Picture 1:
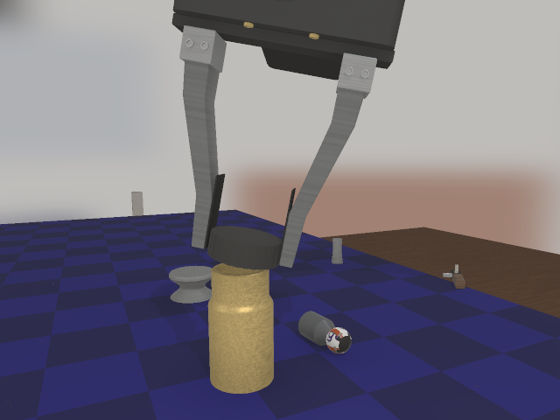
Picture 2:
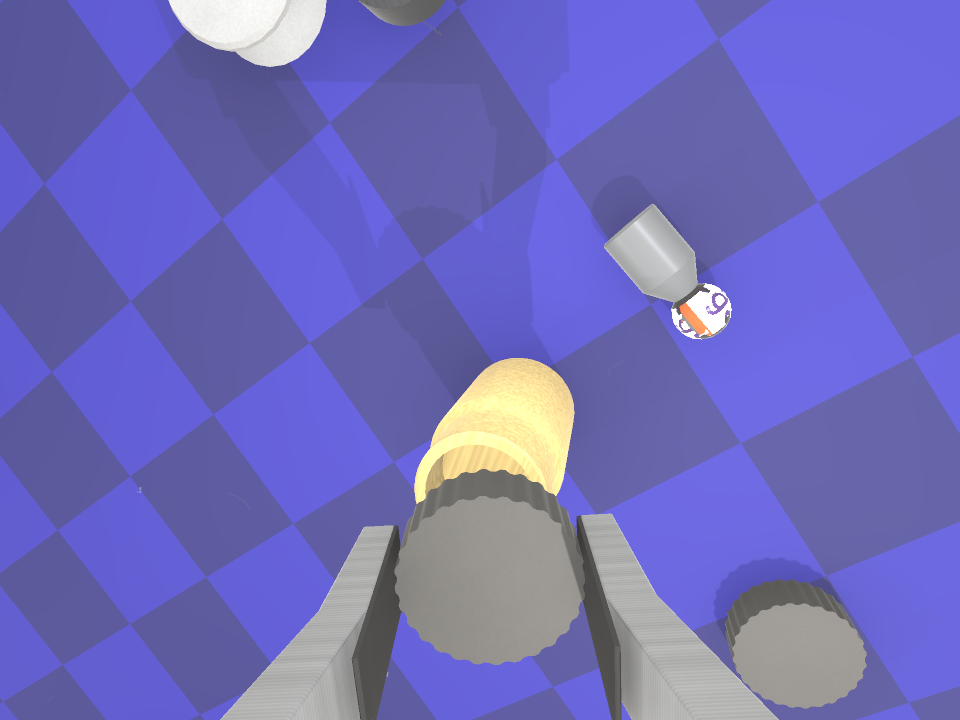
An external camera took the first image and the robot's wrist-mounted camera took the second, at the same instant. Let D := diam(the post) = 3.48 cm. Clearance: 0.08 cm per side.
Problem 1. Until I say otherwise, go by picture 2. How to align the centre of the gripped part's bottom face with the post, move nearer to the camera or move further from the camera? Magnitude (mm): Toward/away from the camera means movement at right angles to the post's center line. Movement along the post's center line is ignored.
nearer, 7 mm

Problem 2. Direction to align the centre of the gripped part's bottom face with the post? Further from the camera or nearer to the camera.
nearer

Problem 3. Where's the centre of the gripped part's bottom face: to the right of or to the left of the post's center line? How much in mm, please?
right, 7 mm

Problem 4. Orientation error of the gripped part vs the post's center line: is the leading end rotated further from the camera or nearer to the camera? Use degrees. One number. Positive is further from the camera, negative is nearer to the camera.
4

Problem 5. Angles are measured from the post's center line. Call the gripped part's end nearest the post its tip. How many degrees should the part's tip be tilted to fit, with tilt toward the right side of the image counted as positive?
11°

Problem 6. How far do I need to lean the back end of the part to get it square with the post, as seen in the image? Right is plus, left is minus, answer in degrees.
-11°
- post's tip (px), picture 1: (240,267)
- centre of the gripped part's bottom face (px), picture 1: (243,257)
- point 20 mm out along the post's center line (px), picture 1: (239,235)
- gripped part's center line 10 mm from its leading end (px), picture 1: (246,241)
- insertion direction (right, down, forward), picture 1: [0.01, 0.99, 0.13]
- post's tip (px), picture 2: (479,497)
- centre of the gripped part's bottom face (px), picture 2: (489,549)
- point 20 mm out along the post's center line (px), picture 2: (459,539)
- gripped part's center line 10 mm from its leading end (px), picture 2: (489,574)
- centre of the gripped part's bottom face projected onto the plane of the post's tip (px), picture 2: (496,531)
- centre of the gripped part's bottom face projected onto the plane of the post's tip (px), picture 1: (243,271)

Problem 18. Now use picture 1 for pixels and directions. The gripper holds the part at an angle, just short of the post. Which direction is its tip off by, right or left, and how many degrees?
Left, 11 degrees
